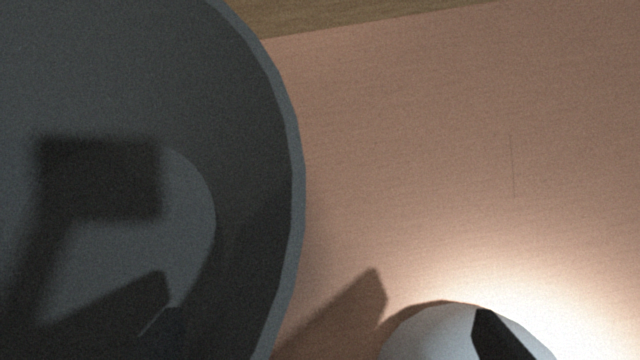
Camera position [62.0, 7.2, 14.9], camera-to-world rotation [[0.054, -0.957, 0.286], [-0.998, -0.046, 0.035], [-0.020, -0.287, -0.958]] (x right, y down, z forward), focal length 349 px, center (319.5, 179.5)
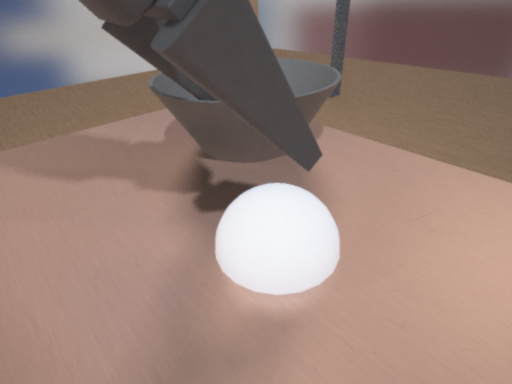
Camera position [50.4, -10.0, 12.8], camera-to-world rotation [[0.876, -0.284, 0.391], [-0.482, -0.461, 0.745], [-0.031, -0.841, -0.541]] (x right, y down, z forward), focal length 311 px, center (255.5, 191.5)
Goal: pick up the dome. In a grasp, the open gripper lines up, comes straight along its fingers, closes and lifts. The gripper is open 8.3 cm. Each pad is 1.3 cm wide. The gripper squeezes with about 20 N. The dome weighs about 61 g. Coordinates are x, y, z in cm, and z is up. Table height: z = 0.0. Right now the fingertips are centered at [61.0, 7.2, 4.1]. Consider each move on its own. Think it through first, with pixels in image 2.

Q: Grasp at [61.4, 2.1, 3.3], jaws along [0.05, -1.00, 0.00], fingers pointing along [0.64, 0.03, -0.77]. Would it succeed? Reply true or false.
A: Open fingertips: [283, 153] and [383, 214]
Their height above the table: 3.3 cm
Way in: clear.
Between the pads: nothing. They close 0.5 cm to the side of it.
Answer: false

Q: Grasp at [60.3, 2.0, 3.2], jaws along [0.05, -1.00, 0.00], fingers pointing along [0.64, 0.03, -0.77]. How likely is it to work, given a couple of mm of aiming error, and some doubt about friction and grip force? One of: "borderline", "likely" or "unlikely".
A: Open fingertips: [270, 160] and [367, 224]
Their height above the table: 3.2 cm
Way in: clear.
The fingers overlap it by 0.8 cm from their tips.
They meet a corner or a slope.
That's too steep for friction to hold.
Answer: unlikely
